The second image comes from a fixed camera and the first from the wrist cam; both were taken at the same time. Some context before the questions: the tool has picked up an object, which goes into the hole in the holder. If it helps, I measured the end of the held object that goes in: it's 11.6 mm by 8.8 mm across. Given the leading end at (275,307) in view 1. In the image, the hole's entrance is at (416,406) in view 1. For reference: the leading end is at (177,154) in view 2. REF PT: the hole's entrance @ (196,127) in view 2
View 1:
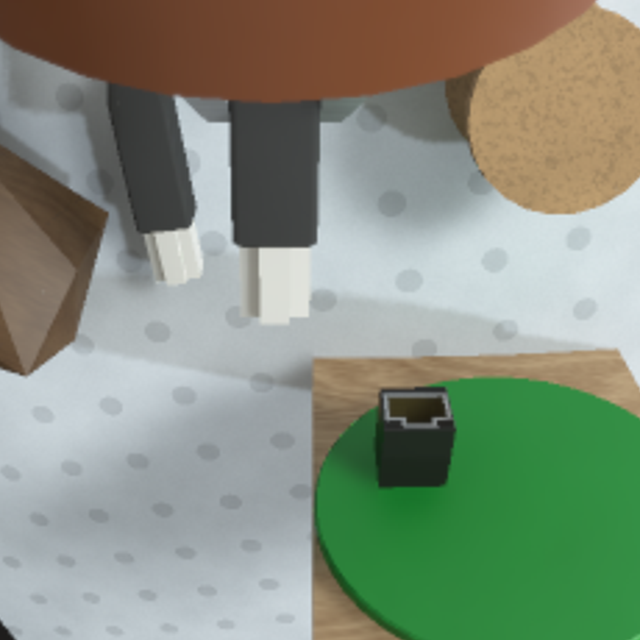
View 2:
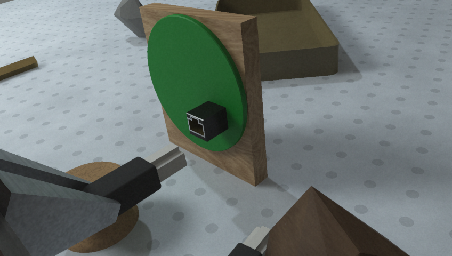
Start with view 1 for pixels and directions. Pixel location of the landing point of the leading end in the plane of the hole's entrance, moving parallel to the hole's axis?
(275,448)

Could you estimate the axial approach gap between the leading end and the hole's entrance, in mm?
33.9 mm

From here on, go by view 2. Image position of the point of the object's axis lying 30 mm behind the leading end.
(119,190)

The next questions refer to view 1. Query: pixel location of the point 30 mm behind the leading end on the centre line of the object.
(274,147)

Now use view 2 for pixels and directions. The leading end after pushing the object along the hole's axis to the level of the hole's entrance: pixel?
(230,122)

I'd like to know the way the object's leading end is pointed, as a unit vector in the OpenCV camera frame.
[0.70, -0.43, 0.57]

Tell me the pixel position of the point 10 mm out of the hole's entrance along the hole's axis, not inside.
(182,135)

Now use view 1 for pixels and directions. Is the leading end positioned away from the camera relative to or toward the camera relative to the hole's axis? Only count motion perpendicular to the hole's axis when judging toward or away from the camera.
toward

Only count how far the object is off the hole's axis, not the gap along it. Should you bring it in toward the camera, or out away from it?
Out away from it
